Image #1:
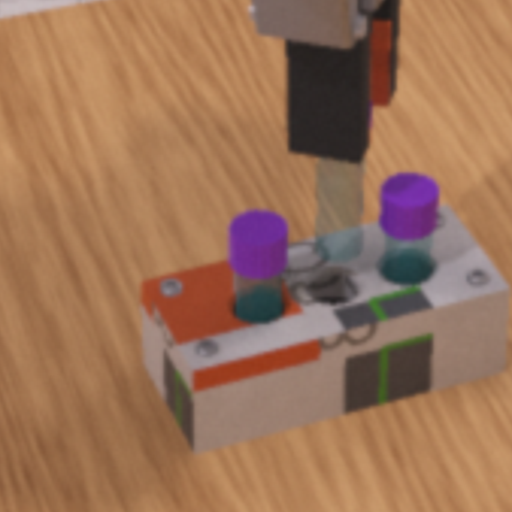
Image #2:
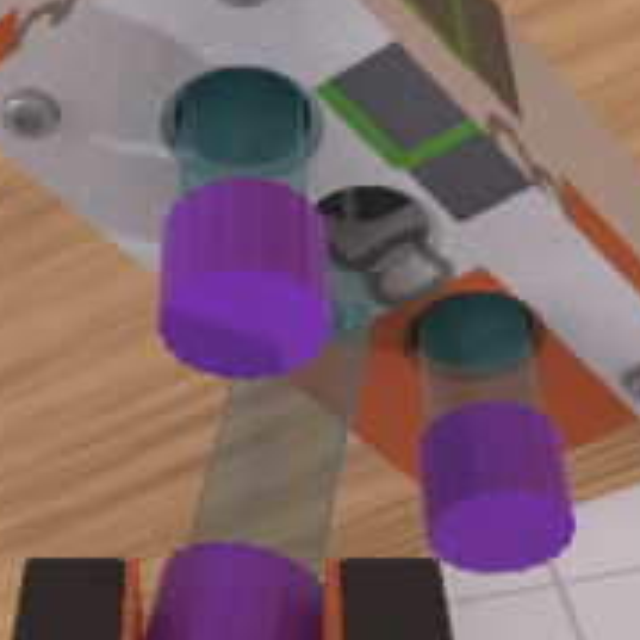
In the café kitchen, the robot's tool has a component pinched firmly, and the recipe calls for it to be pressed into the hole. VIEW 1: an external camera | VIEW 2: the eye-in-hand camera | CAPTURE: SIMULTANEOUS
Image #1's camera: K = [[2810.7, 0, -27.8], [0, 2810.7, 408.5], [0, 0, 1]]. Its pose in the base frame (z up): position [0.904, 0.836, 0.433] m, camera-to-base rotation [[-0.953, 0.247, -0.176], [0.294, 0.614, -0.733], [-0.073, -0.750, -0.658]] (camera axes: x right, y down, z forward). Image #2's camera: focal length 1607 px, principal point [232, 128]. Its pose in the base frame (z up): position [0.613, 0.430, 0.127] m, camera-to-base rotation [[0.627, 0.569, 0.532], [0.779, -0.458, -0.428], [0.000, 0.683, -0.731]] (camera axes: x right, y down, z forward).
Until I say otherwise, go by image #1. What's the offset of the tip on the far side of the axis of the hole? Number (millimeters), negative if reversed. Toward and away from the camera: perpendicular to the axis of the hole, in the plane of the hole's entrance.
5

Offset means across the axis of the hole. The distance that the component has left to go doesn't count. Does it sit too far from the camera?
Yes.

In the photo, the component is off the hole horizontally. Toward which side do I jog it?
The left side

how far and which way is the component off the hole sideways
1 mm right

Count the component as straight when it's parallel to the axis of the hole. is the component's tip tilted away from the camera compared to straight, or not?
no

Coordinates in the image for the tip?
[338, 253]

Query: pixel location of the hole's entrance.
[333, 285]

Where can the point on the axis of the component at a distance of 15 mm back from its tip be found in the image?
[340, 193]

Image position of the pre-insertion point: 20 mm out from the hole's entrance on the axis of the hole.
[334, 216]

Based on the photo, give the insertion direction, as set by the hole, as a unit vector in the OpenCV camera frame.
[0.07, 0.75, 0.66]

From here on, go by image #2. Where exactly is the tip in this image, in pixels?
[316, 289]

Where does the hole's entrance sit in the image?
[365, 239]

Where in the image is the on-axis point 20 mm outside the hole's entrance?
[380, 415]

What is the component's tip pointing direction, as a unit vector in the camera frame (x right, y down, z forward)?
[0.21, -0.70, 0.68]

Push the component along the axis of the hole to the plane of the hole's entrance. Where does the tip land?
[314, 241]

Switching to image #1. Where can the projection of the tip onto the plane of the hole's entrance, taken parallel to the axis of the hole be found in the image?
[337, 273]
